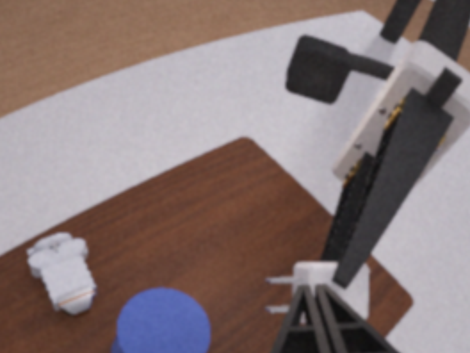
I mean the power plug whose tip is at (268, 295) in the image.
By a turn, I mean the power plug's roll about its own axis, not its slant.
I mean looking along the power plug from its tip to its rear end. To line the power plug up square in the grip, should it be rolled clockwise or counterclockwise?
Counterclockwise
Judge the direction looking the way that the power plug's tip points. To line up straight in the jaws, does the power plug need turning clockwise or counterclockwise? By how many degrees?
Clockwise, 30°
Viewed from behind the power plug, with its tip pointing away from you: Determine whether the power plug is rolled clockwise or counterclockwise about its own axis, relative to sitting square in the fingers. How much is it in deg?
Counterclockwise, 30°
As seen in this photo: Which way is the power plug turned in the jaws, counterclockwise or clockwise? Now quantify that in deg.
Clockwise, 30°
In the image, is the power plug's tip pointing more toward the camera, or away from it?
Toward
